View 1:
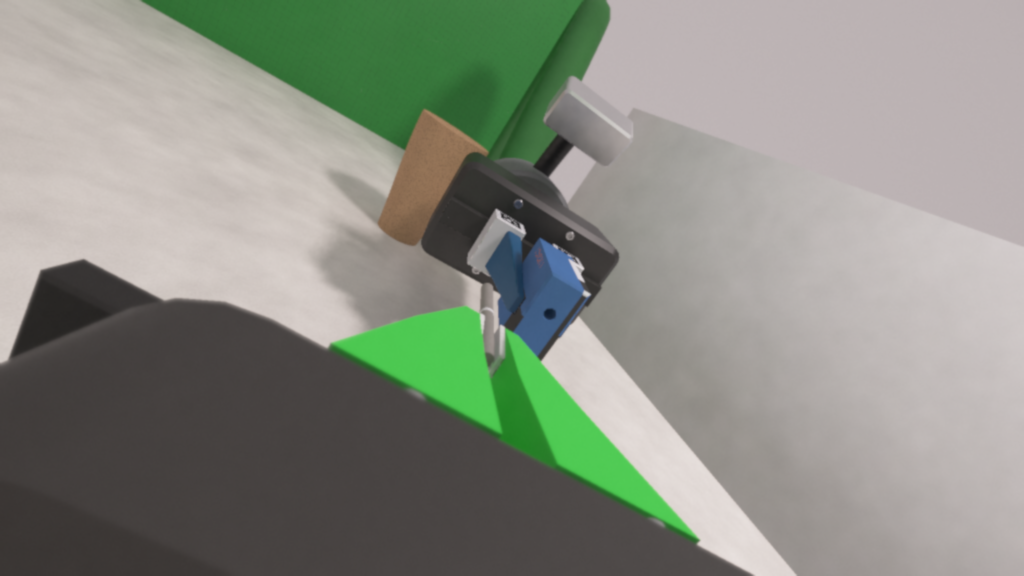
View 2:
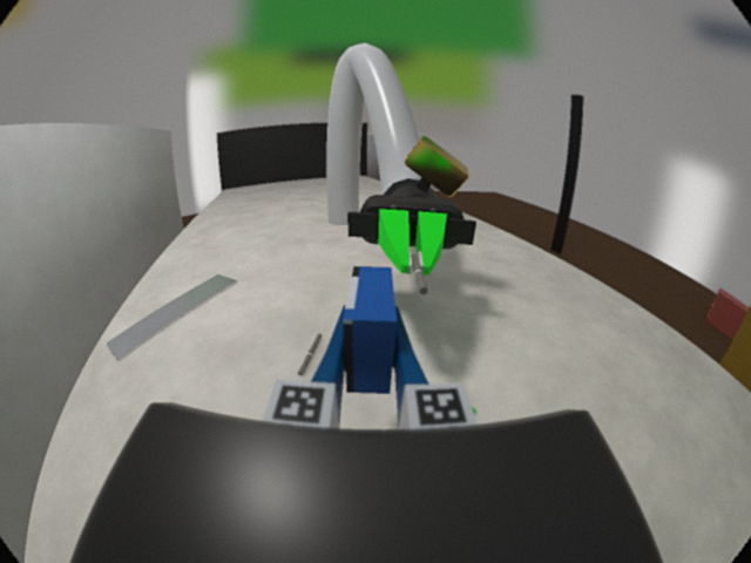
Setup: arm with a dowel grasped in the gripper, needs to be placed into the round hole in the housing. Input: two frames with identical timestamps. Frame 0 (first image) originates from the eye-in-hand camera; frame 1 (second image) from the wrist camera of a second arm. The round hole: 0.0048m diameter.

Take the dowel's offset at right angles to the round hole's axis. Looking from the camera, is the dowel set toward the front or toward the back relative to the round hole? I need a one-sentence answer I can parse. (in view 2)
It is set toward the back.
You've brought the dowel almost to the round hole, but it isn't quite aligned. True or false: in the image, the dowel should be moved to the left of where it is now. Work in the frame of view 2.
True
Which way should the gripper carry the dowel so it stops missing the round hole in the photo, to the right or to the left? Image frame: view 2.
It should carry it to the left.
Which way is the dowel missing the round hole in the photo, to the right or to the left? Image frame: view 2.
It's missing it to the right.
